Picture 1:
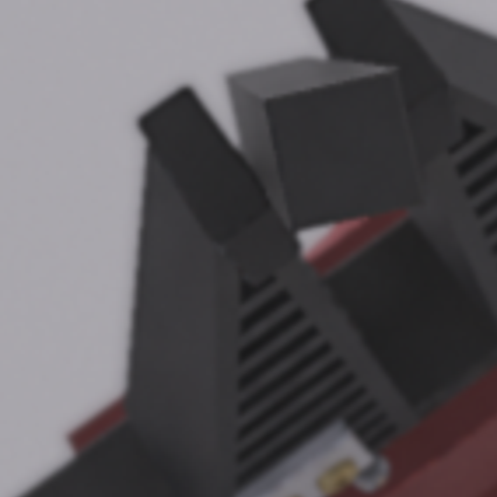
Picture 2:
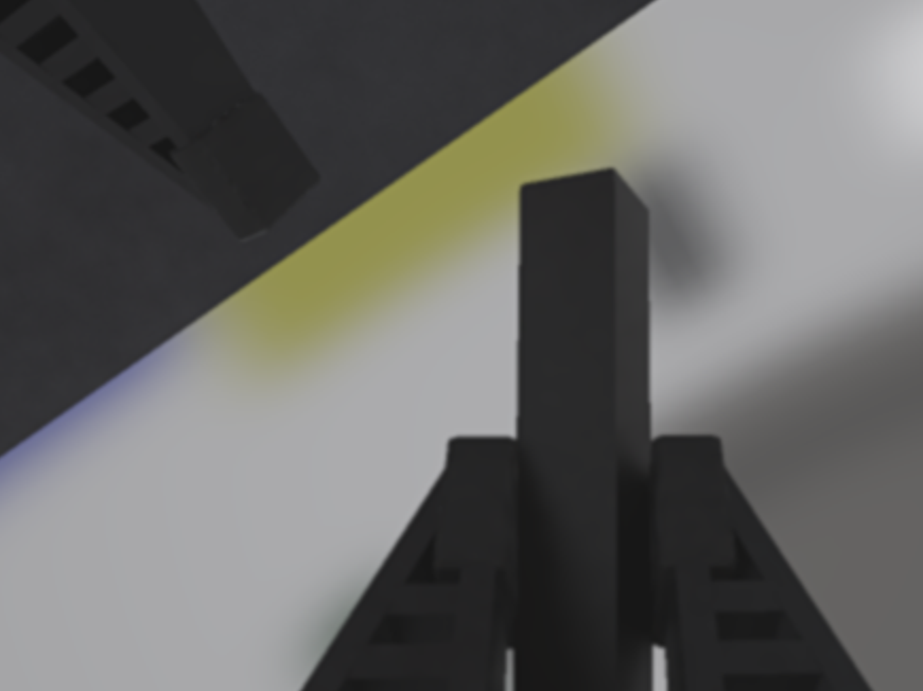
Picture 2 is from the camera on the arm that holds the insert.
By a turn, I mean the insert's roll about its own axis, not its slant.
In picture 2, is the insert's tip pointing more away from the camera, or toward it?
Away
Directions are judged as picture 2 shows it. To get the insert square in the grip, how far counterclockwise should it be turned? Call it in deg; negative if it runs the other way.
-23
